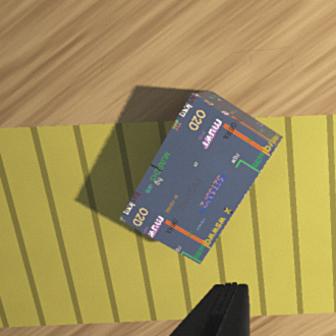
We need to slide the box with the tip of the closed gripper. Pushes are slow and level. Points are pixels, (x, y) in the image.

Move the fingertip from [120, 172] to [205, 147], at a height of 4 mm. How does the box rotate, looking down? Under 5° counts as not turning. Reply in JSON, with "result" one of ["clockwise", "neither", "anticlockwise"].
{"result": "clockwise"}

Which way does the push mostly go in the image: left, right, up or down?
right
